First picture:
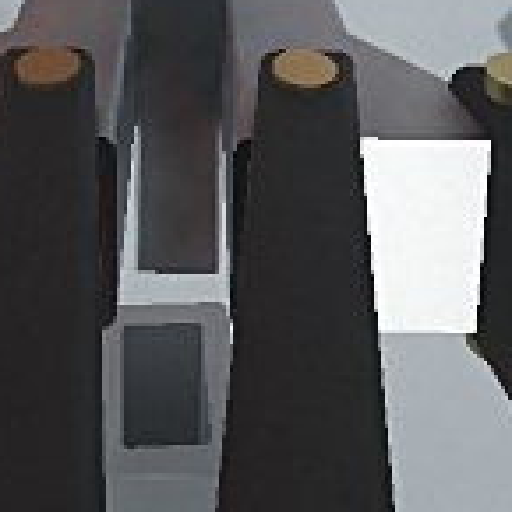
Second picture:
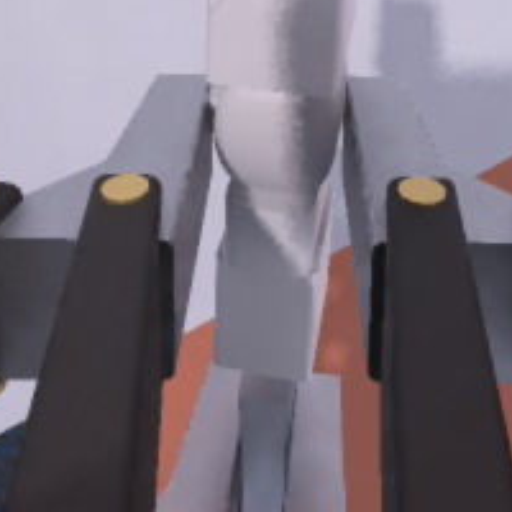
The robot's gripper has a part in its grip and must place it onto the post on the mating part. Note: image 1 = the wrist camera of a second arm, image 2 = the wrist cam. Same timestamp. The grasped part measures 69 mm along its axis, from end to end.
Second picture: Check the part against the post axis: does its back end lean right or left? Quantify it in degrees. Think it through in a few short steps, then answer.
Leading end at [273, 321]
50 mm back along its center line: [289, 17]
If it were straight, that would be at [274, 59]
The difference has a component of 15.2 px right
At about 7.97 px/mm, that's 15.2 / 7.97 = 1.9 mm
Its back end leans asin(1.9 / 50) = 2° that way, so its leading end points left
So: Right, 2 degrees
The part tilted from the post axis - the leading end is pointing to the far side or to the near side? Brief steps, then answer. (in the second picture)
Leading end at [273, 321]
50 mm back along its center line: [289, 17]
If it were straight, that would be at [274, 59]
The difference has a component of 47.9 px to the far side
At about 5.0 px/mm, that's 47.9 / 5.0 = 9.6 mm
Its back end leans asin(9.6 / 50) = 11° that way, so its leading end points to the near side
So: Near side
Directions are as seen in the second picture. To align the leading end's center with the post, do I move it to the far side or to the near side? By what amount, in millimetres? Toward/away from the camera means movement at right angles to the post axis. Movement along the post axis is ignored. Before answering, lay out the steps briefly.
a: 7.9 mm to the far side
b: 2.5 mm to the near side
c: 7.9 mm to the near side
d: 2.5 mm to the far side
The second picture: leading end at [273, 321], post at [269, 358]
The first picture: leading end at [164, 381], post at [177, 232]
Let g be the gap along the axis, d the offset away from the second picture's camera, and s the offset to the right in the second picture
s ≈ 0.7 mm
In the second picture it looks 4.7 mm out along the axis: 0.52 g + 0.86 d = 4.7
In the first picture it looks 12.6 mm out along the axis: 0.87 g - 0.49 d - 0.07 s = 12.6
Solving: g = 13.1 mm, d = -2.5 mm
So: d
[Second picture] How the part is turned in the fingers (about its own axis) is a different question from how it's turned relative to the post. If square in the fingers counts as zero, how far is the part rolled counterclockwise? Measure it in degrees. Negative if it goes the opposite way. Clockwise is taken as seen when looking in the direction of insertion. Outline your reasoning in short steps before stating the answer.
Across its leading end, its midline runs from [228, 313] to [319, 329]
Square in the fingers, that would run from [227, 319] to [319, 322]
So it's rolled about 10° clockwise
So: -10
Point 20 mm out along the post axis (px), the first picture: [174, 432]
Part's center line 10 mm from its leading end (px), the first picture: [162, 464]
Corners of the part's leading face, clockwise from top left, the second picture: [243, 267], [327, 281], [309, 385], [211, 366]
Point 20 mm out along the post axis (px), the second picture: [269, 276]
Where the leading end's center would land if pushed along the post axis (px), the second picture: [273, 373]
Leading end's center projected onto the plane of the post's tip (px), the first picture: [166, 246]
